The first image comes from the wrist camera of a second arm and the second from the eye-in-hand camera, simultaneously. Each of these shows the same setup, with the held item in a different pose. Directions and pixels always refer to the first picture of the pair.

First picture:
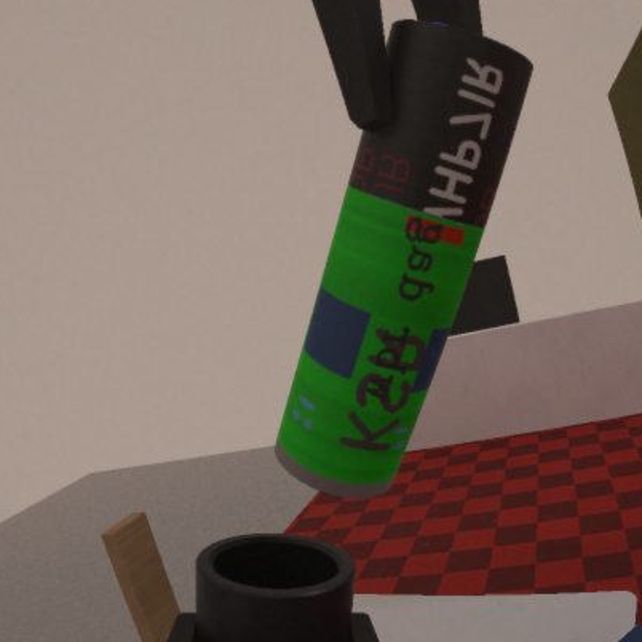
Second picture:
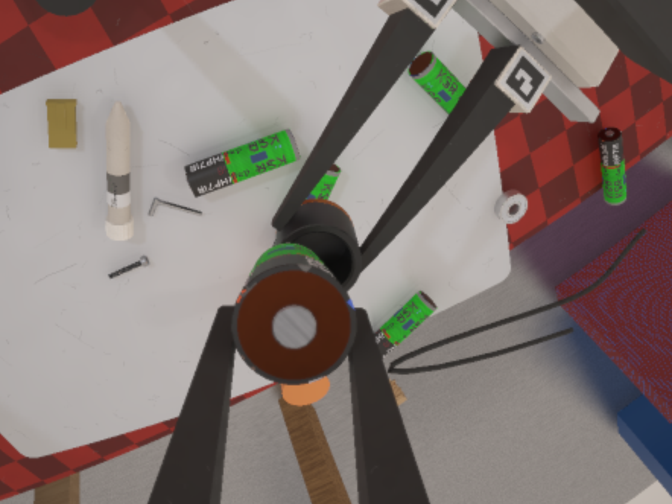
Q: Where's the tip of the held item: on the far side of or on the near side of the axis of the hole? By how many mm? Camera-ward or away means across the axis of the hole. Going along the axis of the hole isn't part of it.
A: 3.5 mm to the far side
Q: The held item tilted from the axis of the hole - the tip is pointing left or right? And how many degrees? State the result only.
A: 13° left

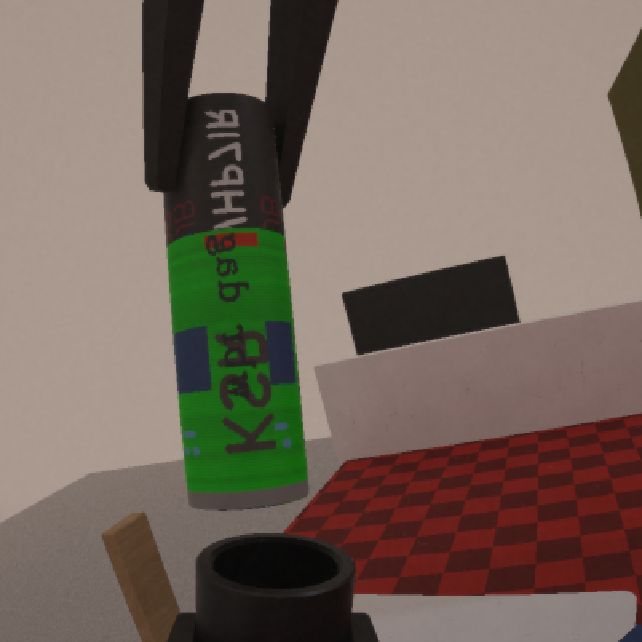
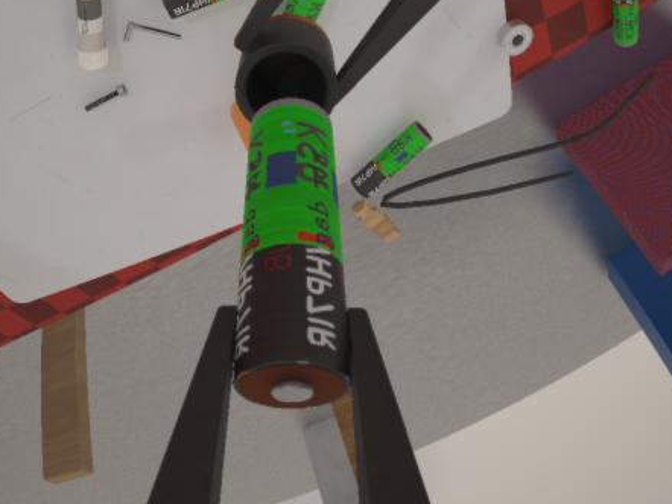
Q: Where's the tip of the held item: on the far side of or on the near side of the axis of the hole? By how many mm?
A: 3.8 mm to the far side
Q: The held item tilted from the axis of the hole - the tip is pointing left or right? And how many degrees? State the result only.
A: 7° right
